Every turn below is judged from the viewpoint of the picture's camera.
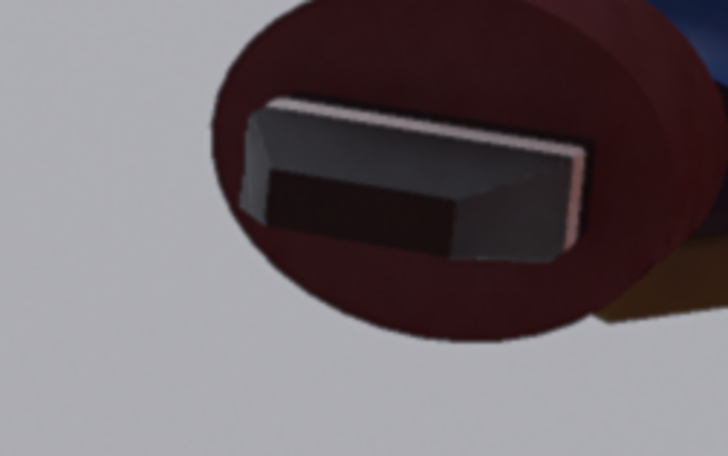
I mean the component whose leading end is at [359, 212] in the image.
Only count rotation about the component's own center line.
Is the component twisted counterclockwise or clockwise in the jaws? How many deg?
13 deg clockwise

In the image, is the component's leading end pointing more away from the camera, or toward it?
Toward
